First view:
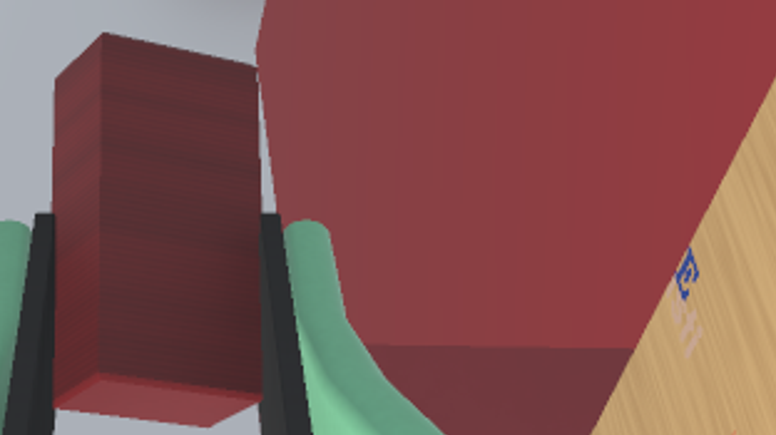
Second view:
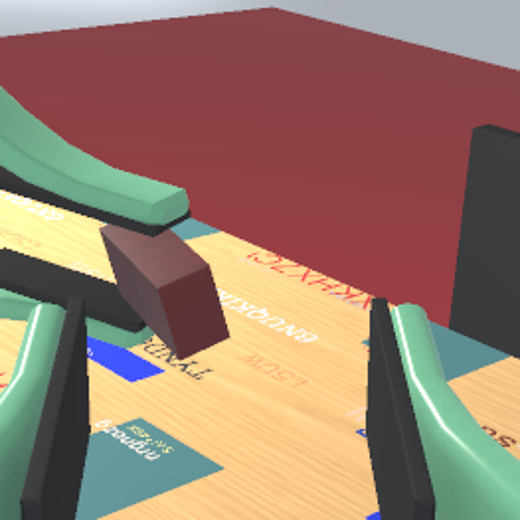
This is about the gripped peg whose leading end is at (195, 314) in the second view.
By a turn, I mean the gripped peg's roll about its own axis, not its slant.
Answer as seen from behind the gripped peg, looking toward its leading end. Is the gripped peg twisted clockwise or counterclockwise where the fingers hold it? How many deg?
clockwise, 26°

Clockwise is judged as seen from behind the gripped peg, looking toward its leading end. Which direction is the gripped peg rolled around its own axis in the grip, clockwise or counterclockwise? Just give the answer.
clockwise

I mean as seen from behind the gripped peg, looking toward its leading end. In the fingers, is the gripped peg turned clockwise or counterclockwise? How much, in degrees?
clockwise, 26°

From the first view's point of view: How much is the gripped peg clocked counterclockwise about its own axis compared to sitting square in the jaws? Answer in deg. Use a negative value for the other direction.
-26
